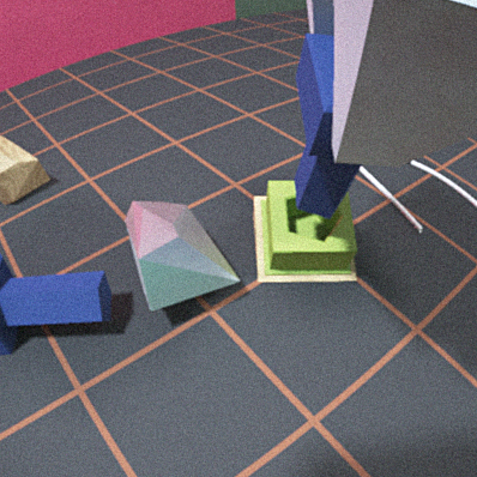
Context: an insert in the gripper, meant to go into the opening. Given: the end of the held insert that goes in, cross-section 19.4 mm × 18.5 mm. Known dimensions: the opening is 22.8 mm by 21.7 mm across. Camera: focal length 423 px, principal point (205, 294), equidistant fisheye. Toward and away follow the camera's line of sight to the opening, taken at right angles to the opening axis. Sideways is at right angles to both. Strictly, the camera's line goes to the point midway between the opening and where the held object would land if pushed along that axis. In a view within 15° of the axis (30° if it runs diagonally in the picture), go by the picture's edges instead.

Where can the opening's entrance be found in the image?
(312, 214)
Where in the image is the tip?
(318, 194)
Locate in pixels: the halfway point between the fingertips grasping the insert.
(352, 107)
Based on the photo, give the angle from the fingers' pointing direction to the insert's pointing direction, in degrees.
0 degrees
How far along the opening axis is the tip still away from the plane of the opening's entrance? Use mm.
14.4 mm
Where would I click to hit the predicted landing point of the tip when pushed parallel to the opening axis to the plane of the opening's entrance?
(311, 213)
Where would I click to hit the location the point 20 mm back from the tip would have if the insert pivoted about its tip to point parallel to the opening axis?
(328, 162)
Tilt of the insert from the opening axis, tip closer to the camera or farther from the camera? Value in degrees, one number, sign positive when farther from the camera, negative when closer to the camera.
-1
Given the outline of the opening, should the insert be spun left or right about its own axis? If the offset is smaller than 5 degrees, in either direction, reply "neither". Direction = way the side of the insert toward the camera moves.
neither
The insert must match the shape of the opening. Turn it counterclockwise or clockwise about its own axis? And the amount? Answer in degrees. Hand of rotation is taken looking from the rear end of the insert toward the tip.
0 degrees
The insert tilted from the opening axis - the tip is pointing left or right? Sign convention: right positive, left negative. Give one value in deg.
-3
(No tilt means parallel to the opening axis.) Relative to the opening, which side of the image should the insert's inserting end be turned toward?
Right
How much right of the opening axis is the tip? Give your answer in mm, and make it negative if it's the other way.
-0.3
